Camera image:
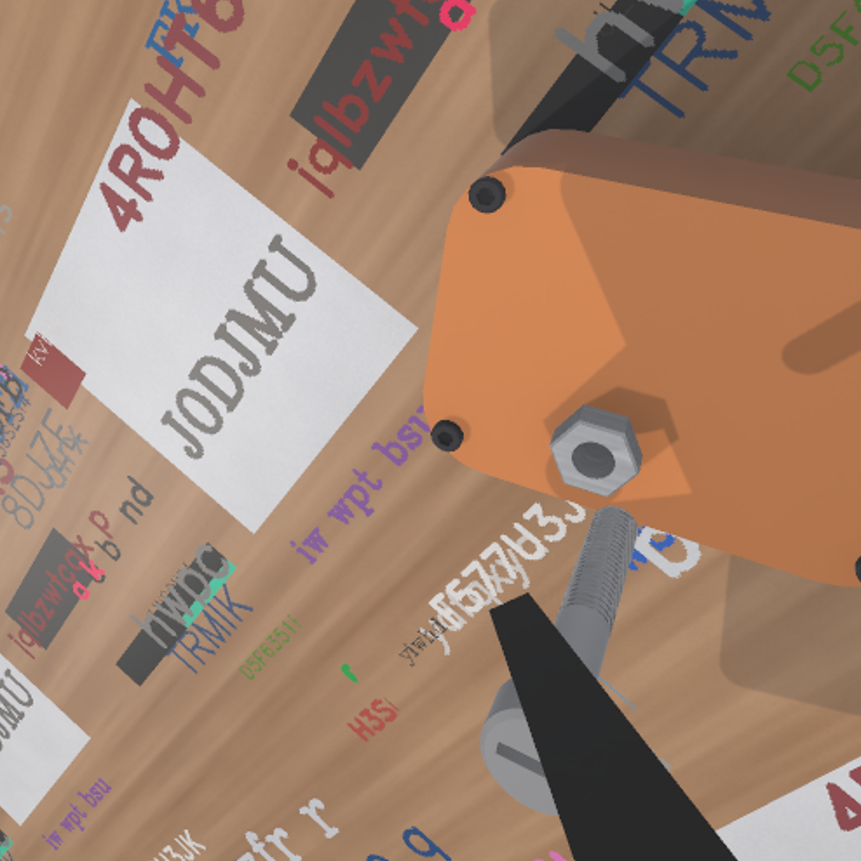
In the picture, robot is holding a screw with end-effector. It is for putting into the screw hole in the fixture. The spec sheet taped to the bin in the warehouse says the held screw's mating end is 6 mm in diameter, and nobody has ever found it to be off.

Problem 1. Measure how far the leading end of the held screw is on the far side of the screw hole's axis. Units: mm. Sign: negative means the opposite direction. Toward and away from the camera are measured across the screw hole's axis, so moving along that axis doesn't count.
-1.7
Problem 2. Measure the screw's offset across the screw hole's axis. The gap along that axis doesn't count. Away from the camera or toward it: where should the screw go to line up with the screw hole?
Away from it
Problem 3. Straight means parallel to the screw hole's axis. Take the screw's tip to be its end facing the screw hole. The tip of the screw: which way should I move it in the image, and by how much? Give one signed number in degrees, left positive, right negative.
3°
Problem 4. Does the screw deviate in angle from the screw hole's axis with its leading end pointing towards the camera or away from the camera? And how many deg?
3° away
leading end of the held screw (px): [615, 524]
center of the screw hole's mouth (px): [593, 460]
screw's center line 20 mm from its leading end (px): [585, 618]
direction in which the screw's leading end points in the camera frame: [0.45, -0.27, 0.85]
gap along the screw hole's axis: 16.2 mm
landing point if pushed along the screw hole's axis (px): [628, 460]
